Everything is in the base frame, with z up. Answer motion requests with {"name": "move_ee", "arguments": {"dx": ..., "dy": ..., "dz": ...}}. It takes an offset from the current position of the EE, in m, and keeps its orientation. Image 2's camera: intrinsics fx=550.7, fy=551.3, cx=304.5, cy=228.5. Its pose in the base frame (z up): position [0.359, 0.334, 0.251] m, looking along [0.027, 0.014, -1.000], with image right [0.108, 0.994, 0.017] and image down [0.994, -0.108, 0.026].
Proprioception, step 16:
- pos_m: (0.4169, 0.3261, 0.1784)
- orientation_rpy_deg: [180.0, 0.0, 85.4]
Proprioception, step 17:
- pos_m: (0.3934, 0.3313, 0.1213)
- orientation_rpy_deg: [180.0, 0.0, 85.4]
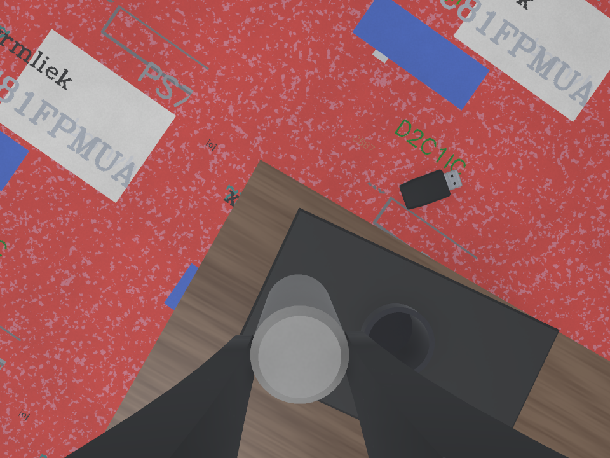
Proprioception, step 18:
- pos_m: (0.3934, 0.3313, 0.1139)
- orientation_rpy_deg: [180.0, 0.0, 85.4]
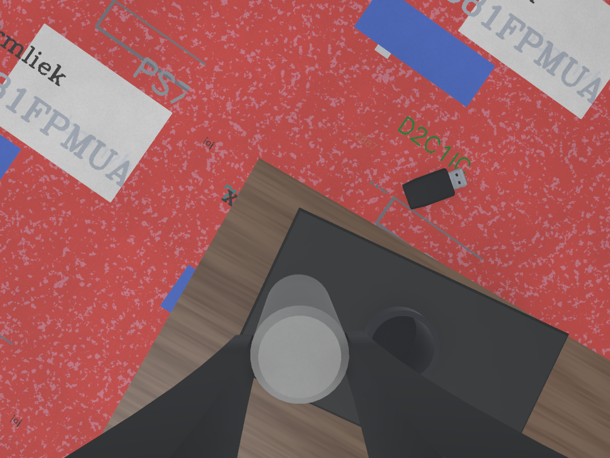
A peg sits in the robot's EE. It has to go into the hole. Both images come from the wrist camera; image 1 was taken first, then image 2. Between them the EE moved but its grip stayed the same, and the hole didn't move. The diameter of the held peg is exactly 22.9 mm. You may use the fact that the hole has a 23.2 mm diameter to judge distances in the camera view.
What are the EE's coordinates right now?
(0.3934, 0.3313, 0.1139)
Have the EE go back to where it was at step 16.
{"name": "move_ee", "arguments": {"dx": 0.0235, "dy": -0.0052, "dz": 0.0645}}
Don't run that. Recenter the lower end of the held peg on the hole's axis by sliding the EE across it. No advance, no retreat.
{"name": "move_ee", "arguments": {"dx": 0.0197, "dy": 0.0357, "dz": 0.0000}}
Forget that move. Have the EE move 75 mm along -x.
{"name": "move_ee", "arguments": {"dx": -0.0750, "dy": 0.0000, "dz": 0.0000}}
